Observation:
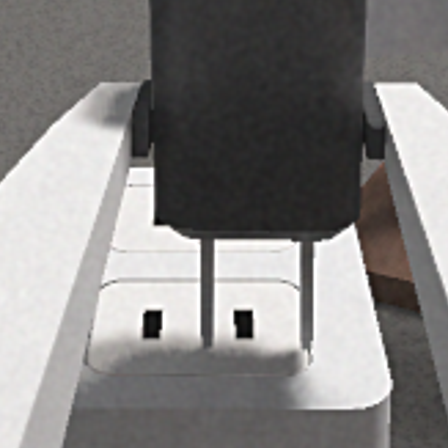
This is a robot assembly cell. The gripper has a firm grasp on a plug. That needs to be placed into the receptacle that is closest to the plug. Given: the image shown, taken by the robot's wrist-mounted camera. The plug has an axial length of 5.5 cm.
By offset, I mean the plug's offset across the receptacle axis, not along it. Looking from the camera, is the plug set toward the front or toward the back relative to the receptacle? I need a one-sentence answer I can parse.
It is set toward the front.

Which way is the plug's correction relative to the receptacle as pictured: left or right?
Left
